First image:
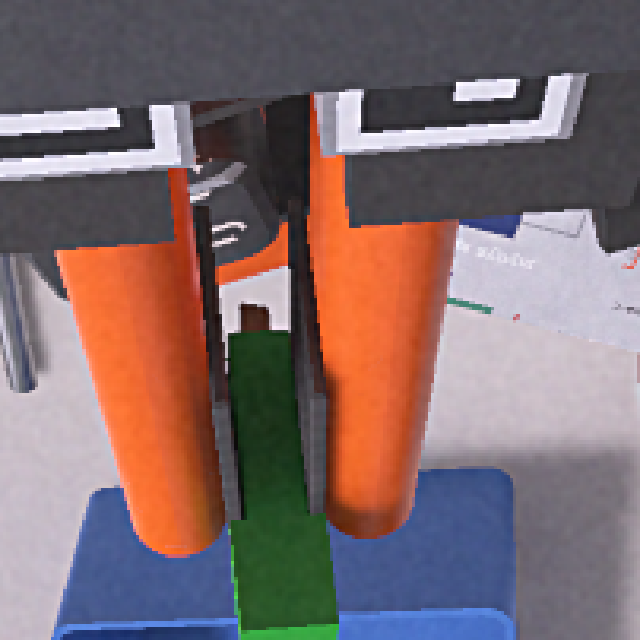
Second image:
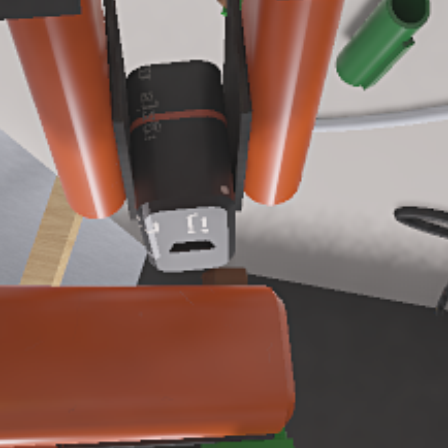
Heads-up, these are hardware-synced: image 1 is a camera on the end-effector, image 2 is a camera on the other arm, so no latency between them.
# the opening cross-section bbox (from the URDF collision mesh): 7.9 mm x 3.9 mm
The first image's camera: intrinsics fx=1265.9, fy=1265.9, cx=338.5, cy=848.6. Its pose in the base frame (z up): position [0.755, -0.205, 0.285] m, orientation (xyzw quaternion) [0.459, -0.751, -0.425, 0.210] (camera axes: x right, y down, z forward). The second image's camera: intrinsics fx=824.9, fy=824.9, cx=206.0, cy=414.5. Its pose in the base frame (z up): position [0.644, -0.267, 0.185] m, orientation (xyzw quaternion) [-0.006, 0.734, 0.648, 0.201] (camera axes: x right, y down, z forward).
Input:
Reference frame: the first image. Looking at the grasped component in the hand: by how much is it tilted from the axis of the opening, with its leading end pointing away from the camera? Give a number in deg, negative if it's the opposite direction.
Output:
0

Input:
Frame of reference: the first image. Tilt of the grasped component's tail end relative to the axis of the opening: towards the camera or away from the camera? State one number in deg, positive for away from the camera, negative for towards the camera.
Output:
0

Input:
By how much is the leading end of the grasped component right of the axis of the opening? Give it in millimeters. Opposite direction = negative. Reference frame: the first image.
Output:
12.6

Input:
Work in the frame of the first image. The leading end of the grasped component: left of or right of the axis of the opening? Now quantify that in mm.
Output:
12.6 mm right

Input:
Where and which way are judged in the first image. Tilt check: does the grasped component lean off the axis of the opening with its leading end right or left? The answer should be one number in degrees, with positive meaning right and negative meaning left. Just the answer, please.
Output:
1

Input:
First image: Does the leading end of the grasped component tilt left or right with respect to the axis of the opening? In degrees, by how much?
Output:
1° right

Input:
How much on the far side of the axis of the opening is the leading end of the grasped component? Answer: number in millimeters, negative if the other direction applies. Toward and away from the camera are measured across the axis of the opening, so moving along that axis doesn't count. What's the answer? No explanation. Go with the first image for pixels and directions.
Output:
1.5

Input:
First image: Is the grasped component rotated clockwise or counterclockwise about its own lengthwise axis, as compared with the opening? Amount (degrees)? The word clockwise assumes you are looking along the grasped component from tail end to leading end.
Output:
20° clockwise

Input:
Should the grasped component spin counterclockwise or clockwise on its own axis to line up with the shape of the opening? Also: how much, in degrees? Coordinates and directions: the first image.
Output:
20° counterclockwise
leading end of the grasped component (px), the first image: [254, 321]
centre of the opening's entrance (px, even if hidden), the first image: [138, 253]
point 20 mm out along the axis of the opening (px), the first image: [154, 403]
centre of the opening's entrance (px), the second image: [192, 246]
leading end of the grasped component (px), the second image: [226, 271]
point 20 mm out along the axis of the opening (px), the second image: [202, 355]
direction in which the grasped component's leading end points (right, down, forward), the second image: [-0.09, -0.98, 0.17]
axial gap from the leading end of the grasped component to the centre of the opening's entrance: 9.5 mm
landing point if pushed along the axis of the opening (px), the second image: [221, 215]
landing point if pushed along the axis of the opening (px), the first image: [245, 252]

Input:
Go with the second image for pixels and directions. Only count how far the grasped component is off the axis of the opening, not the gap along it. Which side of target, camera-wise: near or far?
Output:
Near.

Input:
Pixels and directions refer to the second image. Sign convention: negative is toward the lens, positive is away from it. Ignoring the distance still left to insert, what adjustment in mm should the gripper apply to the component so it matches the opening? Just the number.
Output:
11.5

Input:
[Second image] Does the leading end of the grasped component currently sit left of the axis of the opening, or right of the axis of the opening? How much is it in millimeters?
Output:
5.4 mm right

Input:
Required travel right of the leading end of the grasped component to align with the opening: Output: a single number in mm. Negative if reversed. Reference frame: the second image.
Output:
-5.4

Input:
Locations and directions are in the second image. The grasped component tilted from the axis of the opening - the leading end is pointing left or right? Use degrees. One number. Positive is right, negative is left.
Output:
0
